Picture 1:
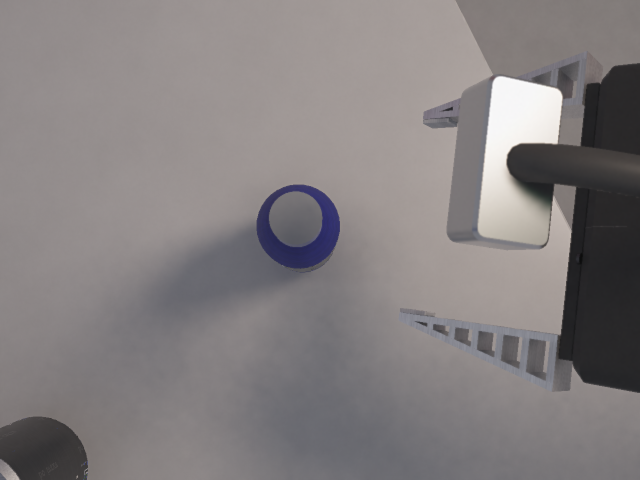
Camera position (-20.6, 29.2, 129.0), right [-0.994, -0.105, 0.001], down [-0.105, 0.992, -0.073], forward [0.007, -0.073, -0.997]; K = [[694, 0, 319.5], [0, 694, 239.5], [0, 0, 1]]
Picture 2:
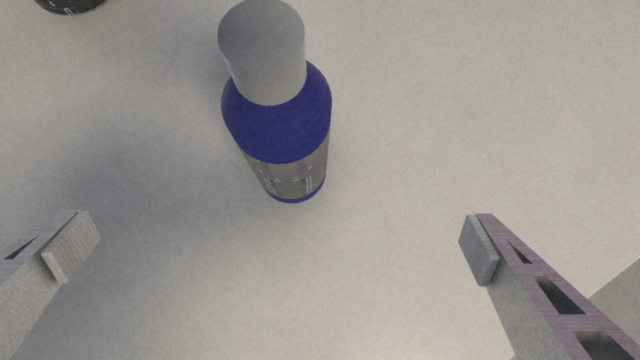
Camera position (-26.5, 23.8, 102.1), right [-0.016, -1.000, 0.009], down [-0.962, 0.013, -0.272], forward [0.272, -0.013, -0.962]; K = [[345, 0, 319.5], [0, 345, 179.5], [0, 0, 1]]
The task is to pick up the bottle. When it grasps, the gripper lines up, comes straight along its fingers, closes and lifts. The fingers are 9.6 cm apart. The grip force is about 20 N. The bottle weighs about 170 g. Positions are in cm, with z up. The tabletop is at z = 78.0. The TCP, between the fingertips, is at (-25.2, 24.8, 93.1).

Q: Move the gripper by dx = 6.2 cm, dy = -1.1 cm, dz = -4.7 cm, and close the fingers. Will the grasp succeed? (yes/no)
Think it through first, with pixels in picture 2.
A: Open fingertips: (208, 100) and (425, 102)
Their height above the table: 10.4 cm
Way in: clear.
The fingers overlap it by 2.3 cm from their tips.
Width at the pads: 4.8 cm
Once gripped, the pads press on it about 15° from head-on.
Weight: about 170 g
Center of mass: (284, 136)
The pads can hold that.
Answer: yes
